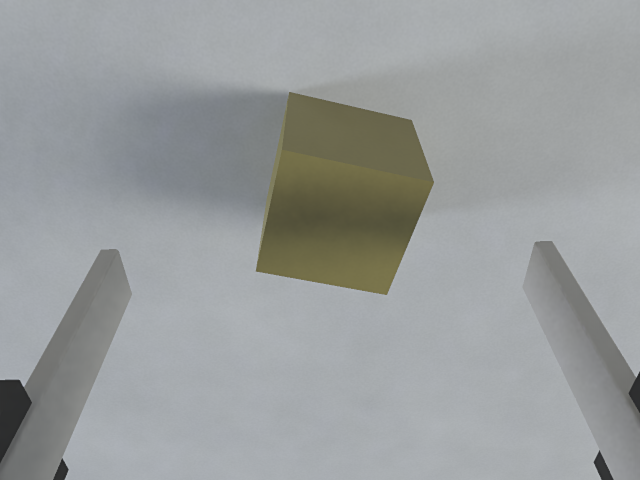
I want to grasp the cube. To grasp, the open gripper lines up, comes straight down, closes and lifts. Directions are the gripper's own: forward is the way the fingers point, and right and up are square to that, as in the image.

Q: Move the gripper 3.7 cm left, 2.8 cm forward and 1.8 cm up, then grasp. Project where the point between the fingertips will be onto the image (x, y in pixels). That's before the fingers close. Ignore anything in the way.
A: (157, 128)

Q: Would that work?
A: No
